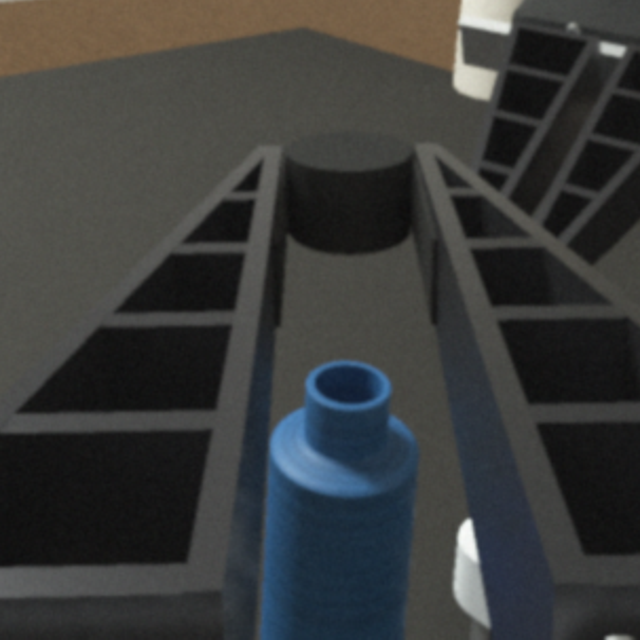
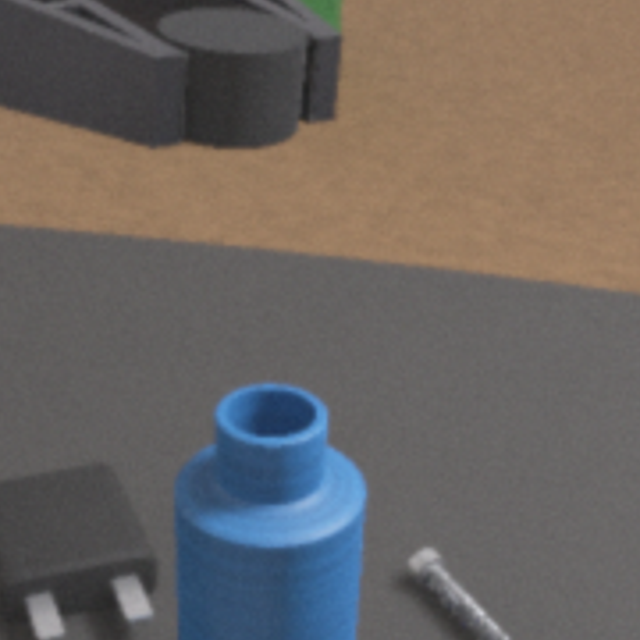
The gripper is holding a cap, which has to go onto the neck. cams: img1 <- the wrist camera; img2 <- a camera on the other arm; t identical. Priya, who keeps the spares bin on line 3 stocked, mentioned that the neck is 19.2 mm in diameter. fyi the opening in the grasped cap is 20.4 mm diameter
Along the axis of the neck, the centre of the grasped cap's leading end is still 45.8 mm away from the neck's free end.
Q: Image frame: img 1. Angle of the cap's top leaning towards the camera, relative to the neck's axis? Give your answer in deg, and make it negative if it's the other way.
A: -2

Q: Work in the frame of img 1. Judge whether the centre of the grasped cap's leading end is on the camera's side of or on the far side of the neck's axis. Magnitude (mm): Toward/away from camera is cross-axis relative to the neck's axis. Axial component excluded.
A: 19.4 mm to the camera's side

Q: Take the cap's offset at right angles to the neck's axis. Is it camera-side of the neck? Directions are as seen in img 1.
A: Yes.

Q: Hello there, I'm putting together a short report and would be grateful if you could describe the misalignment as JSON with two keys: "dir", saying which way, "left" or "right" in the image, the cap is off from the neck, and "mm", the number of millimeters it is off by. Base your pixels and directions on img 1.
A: {"dir": "left", "mm": 2.0}

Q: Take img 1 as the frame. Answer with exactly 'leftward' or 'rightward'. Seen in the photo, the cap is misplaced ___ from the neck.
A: leftward
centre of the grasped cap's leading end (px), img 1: (349, 230)
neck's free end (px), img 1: (349, 383)
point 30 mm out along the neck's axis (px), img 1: (357, 260)
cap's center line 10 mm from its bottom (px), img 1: (349, 181)
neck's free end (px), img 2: (271, 412)
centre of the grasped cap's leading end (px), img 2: (225, 123)
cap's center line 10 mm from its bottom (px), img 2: (229, 66)
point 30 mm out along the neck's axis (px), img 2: (274, 255)
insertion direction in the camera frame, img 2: [-0.01, 0.81, 0.58]
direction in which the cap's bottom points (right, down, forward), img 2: [-0.08, 0.81, 0.57]
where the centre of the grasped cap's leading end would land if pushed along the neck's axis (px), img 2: (225, 359)
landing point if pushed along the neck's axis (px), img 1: (336, 436)

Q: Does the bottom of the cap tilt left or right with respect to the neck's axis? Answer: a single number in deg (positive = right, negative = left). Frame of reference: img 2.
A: -4

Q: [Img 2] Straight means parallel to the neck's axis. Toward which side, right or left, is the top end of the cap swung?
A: right
